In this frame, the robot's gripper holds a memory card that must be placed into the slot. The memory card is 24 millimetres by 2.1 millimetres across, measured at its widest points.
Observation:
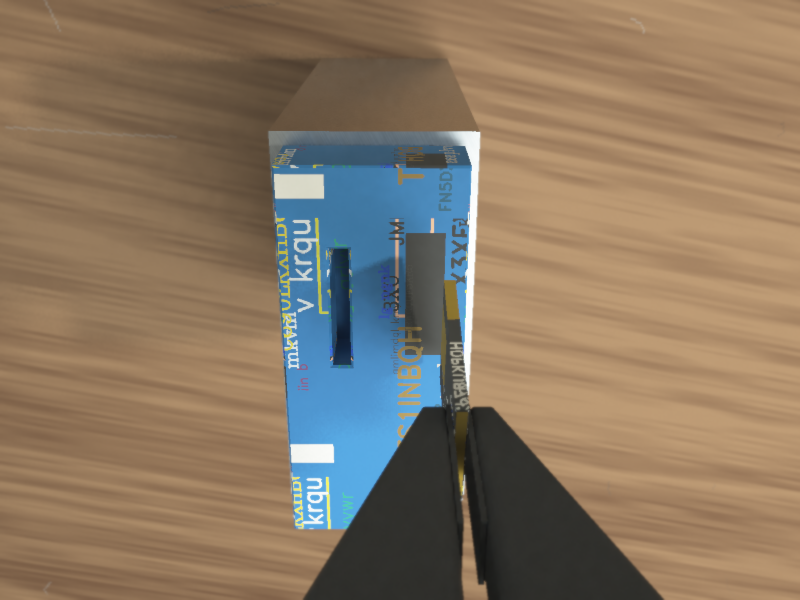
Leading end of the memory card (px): (447, 330)
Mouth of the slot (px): (340, 309)
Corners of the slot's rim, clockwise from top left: (328, 249), (348, 249), (351, 366), (332, 366)
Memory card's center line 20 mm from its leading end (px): (453, 406)
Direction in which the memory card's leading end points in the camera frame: [-0.01, -0.62, 0.79]
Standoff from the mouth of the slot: 9.8 mm
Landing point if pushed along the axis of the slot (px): (444, 308)
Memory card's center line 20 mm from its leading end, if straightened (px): (453, 383)

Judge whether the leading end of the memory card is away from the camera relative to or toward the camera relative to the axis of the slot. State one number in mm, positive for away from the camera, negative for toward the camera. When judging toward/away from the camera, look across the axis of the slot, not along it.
-0.6

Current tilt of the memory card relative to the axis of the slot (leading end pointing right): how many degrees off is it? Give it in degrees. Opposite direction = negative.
-1

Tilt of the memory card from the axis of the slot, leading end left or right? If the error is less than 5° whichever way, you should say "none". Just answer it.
none

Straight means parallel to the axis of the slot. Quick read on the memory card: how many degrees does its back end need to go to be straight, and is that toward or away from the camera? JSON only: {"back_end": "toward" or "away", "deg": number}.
{"back_end": "toward", "deg": 14}

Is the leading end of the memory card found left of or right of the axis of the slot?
Right

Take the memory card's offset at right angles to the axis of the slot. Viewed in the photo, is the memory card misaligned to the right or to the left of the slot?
Right

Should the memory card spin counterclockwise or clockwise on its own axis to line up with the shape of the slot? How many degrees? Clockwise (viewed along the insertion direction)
0°
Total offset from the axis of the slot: 20.9 mm
